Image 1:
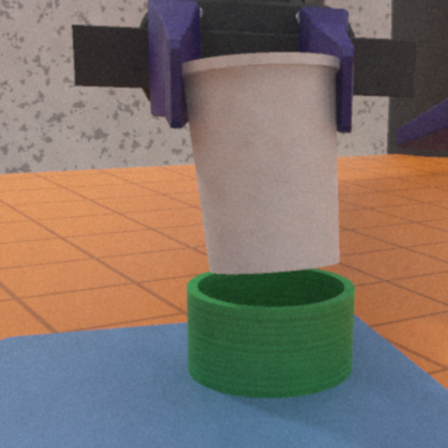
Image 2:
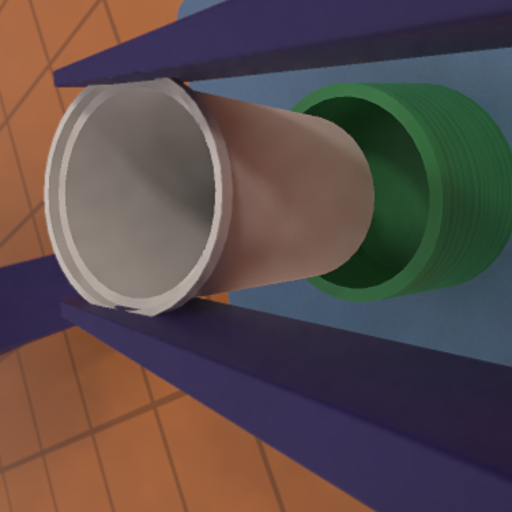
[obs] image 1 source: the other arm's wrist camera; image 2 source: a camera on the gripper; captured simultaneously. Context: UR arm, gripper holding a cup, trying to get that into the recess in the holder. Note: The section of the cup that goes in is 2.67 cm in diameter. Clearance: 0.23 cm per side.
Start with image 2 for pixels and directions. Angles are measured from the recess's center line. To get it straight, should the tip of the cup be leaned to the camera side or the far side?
Lean it 10.4° to the camera side.
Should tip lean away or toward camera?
toward
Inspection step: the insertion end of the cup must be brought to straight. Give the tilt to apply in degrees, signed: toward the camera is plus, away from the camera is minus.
10.4°
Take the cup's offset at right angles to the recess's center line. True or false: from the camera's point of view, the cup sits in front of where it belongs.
False
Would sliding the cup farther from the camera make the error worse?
Yes
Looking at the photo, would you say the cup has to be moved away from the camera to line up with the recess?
No
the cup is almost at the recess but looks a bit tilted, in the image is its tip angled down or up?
its tip is angled down.
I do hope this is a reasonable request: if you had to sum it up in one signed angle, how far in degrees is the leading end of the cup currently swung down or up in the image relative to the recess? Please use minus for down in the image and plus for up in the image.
-3.5°
